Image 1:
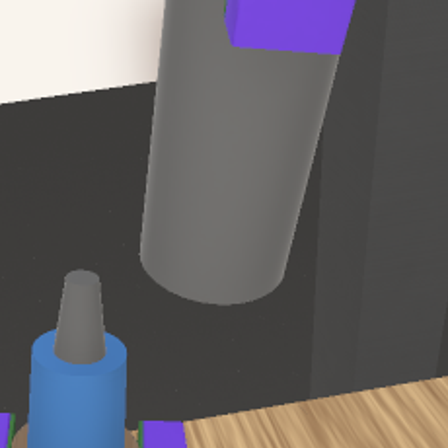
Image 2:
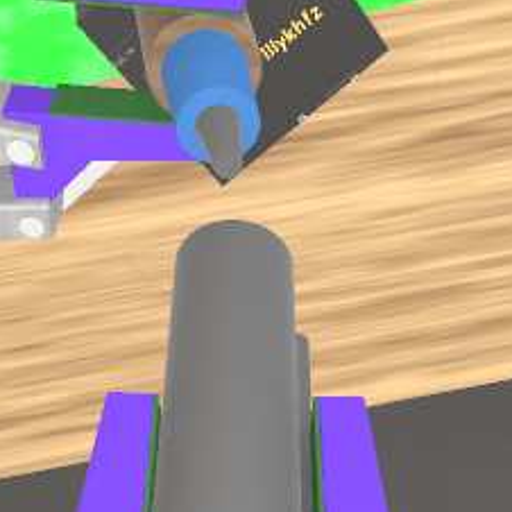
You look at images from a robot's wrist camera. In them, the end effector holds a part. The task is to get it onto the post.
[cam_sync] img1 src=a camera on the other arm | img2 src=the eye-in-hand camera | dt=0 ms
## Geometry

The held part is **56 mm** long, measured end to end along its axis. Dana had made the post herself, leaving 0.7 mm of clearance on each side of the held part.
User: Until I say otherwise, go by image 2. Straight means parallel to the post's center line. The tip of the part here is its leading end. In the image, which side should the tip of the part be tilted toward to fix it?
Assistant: Left

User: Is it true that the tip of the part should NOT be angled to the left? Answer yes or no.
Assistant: no

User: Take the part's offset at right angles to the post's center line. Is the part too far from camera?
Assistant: Yes

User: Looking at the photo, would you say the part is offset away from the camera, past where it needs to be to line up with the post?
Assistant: Yes

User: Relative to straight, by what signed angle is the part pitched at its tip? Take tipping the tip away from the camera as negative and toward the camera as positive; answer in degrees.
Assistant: -2°

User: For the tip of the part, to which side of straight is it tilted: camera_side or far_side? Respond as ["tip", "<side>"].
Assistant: ["tip", "far_side"]
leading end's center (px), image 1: (211, 261)
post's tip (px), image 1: (82, 277)
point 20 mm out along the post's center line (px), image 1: (89, 107)
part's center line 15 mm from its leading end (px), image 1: (232, 144)
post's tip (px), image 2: (228, 166)
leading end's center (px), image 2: (234, 267)
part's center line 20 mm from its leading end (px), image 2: (231, 359)
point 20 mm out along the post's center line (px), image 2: (250, 254)
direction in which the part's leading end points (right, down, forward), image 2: [-0.03, -0.76, 0.65]
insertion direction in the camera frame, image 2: [-0.19, -0.75, 0.63]
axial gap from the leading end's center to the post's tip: 2.8 mm
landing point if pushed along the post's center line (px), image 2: (231, 255)
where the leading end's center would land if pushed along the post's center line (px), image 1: (208, 282)

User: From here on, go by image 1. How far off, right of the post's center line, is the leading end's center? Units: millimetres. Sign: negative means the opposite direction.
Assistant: 15.7

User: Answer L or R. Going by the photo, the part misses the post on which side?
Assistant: R

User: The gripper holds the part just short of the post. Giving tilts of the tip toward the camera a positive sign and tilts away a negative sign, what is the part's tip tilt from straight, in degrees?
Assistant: -9°

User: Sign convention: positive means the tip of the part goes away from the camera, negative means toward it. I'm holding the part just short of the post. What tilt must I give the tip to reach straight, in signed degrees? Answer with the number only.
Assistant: -9
